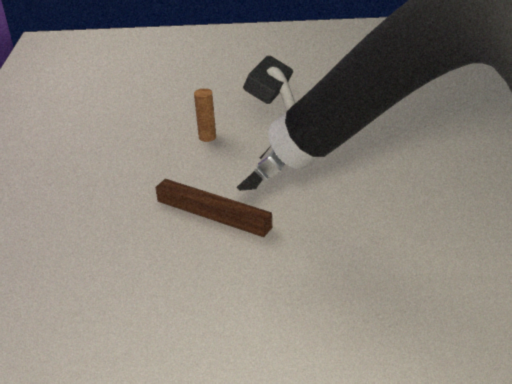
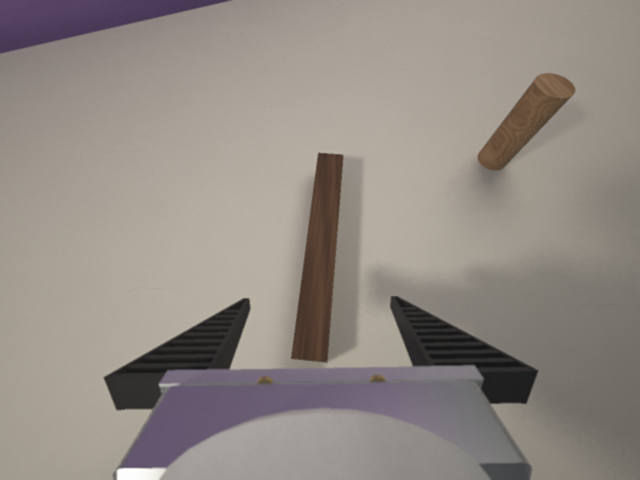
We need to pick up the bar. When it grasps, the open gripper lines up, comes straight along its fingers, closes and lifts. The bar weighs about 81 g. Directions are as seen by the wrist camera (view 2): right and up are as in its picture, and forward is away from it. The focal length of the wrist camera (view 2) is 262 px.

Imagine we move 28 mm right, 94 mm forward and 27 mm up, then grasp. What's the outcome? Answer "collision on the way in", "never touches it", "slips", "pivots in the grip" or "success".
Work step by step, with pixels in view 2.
Open fingertips: [310, 247] and [393, 245]
Their height above the table: 17 mm
Way in: a finger hits the bar at [310, 258].
Answer: collision on the way in

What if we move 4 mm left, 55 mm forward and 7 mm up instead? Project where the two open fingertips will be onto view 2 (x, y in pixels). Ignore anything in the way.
[264, 274] and [364, 273]

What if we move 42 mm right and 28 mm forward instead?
[328, 292] and [444, 290]
